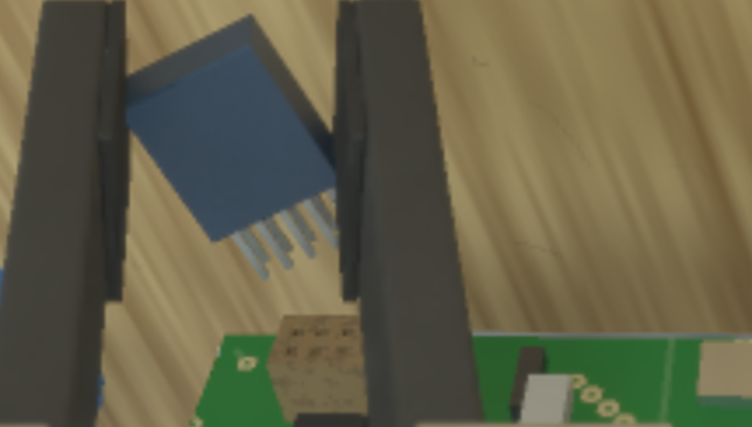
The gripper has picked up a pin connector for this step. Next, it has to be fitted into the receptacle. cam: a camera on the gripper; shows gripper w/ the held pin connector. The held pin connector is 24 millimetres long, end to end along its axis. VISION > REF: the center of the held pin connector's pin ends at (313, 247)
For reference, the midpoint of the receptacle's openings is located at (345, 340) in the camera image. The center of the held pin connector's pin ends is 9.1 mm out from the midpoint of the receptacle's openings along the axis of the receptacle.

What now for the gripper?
Swing the pin connector's rear end 14.9 deg to the right and 6.1 deg nearer to the camera, pivoting on its tip. Twist it 16.0 deg clockwise, as seen from its rear end. Move the pin connector 3.4 mm nearer to the camera. Then slide it straight in.
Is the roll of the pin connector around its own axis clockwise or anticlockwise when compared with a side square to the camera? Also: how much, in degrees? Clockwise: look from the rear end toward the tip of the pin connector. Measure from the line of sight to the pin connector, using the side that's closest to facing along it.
Clockwise, 19.4 deg
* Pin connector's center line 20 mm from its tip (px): (204, 90)
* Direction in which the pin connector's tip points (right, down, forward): [0.51, 0.77, 0.38]
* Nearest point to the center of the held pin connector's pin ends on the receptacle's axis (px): (323, 269)
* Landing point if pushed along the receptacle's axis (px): (335, 318)
